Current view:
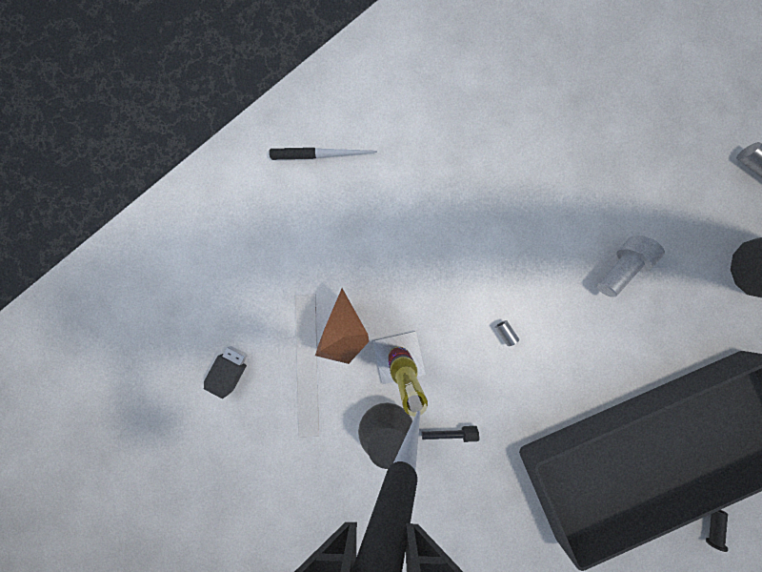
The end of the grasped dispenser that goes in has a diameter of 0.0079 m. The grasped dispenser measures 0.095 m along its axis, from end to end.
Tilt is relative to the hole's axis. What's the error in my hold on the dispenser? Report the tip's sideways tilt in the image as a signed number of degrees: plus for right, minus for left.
12°
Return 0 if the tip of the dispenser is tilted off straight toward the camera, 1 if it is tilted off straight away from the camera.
1
